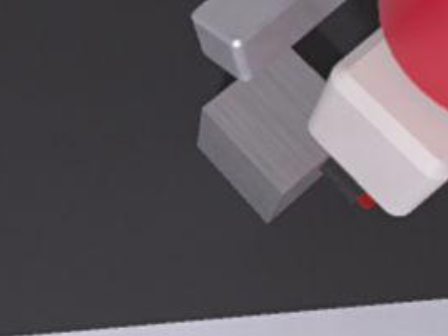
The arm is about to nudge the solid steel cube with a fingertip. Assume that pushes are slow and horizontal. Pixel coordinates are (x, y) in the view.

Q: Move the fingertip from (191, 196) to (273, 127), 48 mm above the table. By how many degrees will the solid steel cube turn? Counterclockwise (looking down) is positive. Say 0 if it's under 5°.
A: 0
